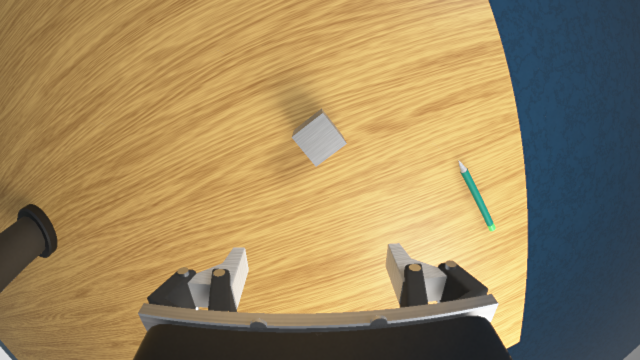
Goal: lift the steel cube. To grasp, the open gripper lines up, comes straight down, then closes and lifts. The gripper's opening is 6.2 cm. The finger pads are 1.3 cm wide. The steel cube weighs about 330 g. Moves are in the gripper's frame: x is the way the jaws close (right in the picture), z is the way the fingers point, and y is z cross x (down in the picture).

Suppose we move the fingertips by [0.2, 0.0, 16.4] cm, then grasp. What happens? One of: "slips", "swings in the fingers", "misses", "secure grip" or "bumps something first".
slips

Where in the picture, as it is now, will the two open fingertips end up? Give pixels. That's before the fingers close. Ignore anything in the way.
[283, 156] and [348, 155]

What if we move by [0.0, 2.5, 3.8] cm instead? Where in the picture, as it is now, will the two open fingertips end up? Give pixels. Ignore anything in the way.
[264, 257] and [369, 254]

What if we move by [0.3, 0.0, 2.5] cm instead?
[261, 230] and [381, 227]

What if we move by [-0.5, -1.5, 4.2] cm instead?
[249, 192] and [362, 190]

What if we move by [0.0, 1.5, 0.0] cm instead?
[251, 285] and [383, 282]

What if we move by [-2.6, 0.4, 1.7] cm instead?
[205, 245] and [326, 245]

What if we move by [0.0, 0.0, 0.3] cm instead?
[248, 255] and [385, 252]

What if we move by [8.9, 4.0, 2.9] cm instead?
[412, 278] and [496, 267]

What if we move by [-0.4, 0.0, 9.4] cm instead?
[266, 183] and [351, 181]
